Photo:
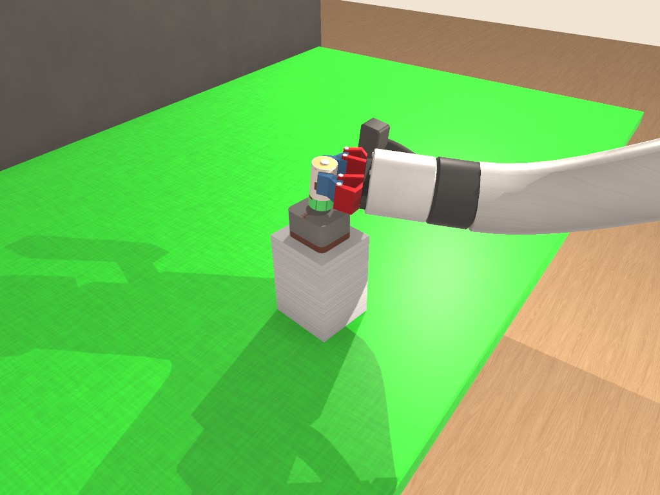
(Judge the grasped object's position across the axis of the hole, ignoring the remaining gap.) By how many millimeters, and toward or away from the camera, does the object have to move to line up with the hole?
4 mm away from the camera.
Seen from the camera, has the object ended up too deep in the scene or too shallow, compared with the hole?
Too shallow
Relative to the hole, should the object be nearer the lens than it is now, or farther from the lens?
Farther
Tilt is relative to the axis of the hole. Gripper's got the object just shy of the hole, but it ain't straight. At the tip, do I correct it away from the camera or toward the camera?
Toward
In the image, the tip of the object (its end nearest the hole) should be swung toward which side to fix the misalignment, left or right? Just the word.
right
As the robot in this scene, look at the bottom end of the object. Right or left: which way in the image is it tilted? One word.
left
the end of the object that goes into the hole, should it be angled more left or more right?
right
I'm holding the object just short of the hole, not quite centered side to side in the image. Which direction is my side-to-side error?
Rightward.
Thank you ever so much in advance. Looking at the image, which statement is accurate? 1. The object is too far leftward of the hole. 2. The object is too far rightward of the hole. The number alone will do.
2
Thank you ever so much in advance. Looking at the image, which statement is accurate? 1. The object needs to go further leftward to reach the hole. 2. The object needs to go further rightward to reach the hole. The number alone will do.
1
